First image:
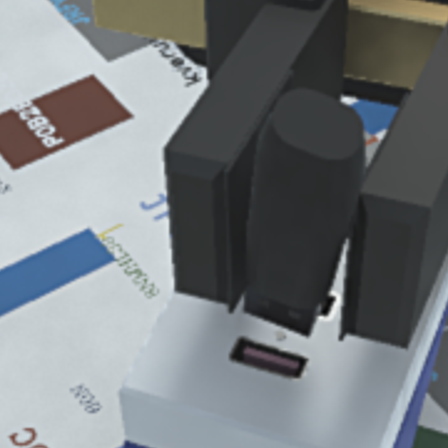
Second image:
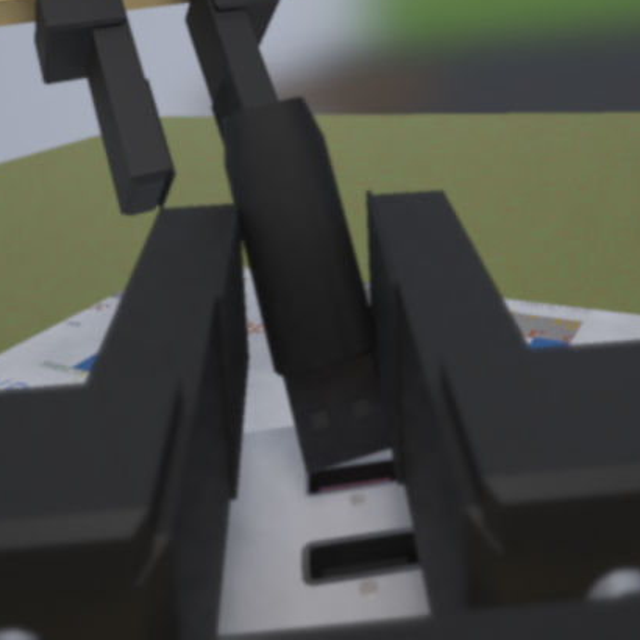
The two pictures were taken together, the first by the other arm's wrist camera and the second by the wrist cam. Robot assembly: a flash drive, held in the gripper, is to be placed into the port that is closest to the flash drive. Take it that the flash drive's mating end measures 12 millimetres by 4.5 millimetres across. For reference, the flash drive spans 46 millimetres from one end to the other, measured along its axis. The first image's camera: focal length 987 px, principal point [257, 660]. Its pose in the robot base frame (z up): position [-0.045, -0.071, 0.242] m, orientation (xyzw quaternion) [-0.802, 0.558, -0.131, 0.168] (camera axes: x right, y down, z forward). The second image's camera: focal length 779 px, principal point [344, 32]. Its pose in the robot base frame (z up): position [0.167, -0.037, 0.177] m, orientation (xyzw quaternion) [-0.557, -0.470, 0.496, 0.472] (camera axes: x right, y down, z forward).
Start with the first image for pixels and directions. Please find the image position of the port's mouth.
[269, 358]
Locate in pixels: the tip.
[280, 314]
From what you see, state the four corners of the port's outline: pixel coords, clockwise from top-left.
[240, 337], [309, 358], [299, 379], [230, 358]
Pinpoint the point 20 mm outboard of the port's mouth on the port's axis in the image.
[274, 266]
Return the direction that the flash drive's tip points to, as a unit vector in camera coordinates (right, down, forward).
[-0.08, 0.15, 0.99]
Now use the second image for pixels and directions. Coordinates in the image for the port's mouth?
[354, 476]
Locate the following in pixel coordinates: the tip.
[352, 455]
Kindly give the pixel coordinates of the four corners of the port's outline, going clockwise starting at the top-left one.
[308, 471], [397, 458], [402, 481], [308, 494]
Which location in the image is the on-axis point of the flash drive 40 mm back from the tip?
[274, 150]
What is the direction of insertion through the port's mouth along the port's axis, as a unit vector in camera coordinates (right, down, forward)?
[0.11, 0.99, 0.06]
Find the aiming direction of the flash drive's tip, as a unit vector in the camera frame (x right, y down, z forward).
[0.26, 0.95, -0.17]
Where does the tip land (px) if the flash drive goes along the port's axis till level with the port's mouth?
[356, 498]
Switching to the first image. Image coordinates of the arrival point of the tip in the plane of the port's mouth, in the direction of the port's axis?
[278, 339]
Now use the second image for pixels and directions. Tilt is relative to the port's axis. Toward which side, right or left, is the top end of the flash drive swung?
left
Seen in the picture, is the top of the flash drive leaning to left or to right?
left
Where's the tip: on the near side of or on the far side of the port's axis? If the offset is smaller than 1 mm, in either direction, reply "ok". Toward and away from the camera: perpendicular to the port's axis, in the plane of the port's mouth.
Near side
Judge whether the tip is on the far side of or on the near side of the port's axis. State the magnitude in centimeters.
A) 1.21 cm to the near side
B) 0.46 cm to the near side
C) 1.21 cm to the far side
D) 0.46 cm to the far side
B
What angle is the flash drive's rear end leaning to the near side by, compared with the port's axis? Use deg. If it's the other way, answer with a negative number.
-14
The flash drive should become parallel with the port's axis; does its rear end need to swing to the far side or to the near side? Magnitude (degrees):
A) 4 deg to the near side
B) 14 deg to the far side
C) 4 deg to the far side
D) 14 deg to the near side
D
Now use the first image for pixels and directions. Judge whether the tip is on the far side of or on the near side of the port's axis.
Far side
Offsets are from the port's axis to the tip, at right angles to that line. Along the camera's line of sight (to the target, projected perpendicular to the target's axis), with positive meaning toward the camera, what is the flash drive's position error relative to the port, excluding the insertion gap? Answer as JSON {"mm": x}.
{"mm": -4.4}
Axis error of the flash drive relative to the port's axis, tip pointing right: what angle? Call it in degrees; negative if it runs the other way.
-4
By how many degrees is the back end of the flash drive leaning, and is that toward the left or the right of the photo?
4°, toward the right.
